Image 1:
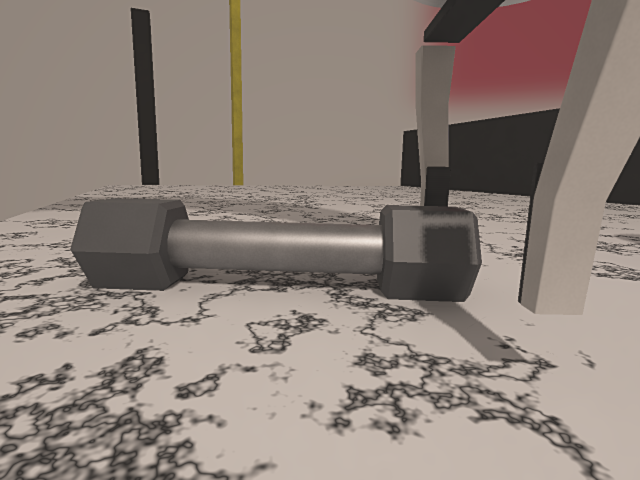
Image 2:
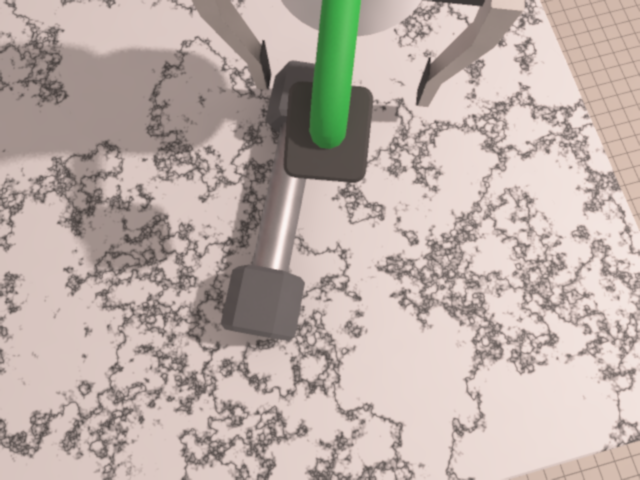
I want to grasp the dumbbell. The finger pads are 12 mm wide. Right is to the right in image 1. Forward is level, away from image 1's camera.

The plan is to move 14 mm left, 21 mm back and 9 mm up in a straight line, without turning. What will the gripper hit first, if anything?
The dumbbell
